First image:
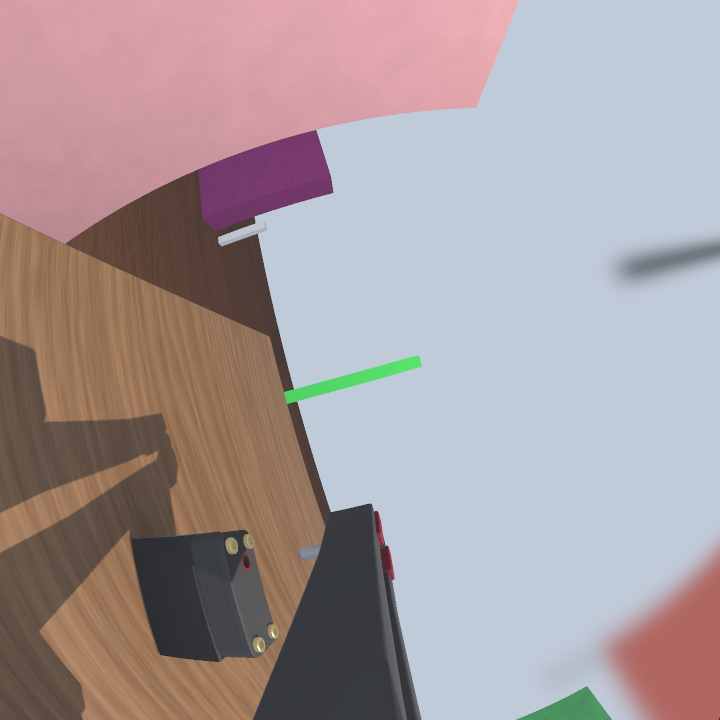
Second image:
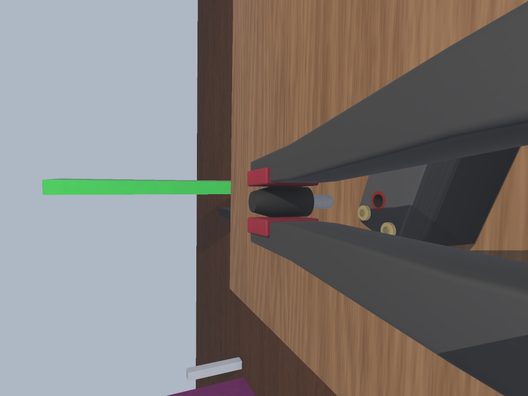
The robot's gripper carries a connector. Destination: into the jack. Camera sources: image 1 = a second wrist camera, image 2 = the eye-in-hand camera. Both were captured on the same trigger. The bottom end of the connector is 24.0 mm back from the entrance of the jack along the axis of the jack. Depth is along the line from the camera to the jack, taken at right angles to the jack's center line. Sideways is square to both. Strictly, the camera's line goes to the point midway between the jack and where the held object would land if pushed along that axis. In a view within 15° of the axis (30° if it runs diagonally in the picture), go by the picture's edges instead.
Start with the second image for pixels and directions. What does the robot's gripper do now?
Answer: It's lined up and straight, so guide it straight in.
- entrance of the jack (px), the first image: (246, 561)
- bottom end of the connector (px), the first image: (300, 554)
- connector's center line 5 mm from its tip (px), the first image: (312, 552)
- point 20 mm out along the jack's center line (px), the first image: (291, 555)
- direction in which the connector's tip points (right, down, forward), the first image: [-0.97, 0.26, 0.00]
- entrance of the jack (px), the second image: (378, 200)
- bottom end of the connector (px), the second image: (330, 201)
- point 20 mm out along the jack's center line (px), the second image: (338, 201)
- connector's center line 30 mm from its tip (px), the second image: (260, 201)
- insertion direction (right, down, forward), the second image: [0.91, -0.01, 0.41]
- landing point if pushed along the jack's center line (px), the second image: (377, 200)
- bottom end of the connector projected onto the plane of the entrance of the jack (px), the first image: (246, 561)
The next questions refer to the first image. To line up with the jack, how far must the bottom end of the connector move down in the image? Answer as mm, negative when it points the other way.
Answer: 0.1
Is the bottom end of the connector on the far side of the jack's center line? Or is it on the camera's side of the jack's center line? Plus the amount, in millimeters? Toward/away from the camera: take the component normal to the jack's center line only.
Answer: far side, 0.1 mm
